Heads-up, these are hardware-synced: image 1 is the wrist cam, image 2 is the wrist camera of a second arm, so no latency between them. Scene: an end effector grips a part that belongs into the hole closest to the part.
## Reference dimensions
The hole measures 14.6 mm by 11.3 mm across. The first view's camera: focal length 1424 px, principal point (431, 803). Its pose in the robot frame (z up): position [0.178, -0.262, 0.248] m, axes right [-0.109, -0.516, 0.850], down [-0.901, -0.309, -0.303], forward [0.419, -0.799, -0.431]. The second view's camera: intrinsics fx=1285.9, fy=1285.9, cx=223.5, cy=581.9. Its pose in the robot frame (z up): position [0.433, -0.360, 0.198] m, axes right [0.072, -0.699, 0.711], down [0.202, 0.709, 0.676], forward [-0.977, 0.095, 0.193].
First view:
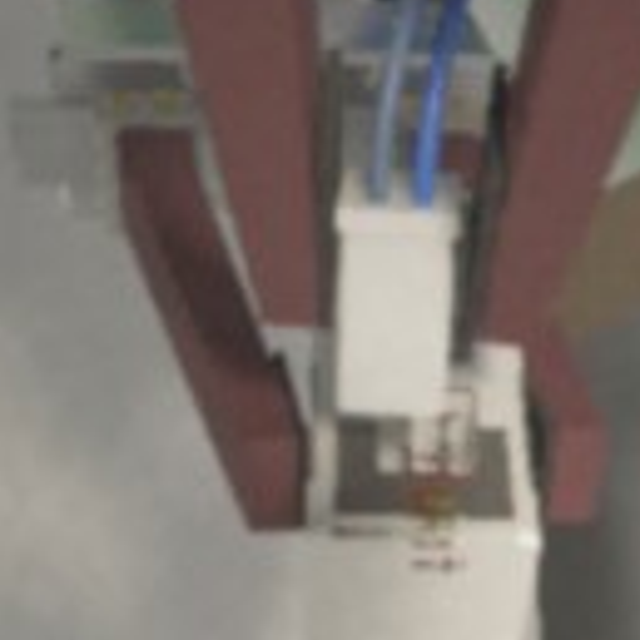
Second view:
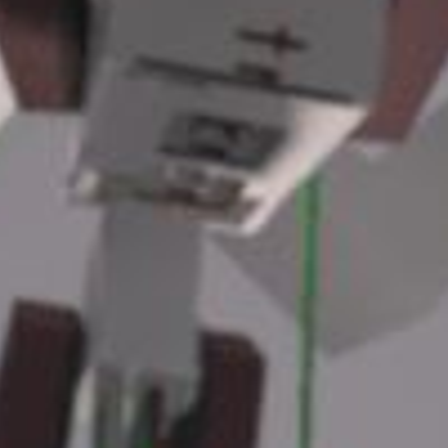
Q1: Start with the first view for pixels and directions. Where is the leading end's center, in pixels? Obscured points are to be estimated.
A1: (392, 389)

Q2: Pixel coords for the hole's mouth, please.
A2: (429, 428)

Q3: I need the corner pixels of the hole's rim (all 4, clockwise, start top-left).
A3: (377, 382), (477, 387), (483, 475), (378, 471)

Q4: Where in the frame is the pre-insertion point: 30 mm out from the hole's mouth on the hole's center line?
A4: (454, 173)

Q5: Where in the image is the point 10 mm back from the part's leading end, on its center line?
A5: (396, 293)

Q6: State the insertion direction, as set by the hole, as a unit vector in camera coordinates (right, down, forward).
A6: [-0.08, 0.57, 0.82]

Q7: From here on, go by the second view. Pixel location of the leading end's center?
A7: (143, 240)

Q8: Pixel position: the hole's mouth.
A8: (190, 188)

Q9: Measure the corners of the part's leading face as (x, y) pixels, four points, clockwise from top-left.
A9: (109, 197), (206, 218), (174, 278), (85, 260)

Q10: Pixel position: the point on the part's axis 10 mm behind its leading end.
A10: (136, 318)

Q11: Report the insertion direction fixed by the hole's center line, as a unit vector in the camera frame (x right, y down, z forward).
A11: [0.12, -0.99, -0.03]

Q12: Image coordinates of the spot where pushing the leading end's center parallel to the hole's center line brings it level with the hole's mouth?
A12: (150, 185)

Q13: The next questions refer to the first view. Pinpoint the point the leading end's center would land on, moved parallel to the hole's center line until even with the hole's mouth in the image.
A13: (389, 435)

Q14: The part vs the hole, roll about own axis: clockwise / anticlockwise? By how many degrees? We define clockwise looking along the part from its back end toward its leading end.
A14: 4° clockwise

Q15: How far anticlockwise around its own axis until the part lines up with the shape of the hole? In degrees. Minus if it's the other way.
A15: +4

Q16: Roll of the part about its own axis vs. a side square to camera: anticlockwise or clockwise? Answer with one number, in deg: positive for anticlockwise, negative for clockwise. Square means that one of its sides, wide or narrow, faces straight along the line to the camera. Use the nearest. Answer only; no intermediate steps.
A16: -1

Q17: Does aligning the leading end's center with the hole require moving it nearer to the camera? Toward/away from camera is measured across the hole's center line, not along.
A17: no

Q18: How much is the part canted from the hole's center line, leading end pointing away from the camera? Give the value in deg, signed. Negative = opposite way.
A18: -18

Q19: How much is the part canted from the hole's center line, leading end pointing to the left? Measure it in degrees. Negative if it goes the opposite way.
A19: -2
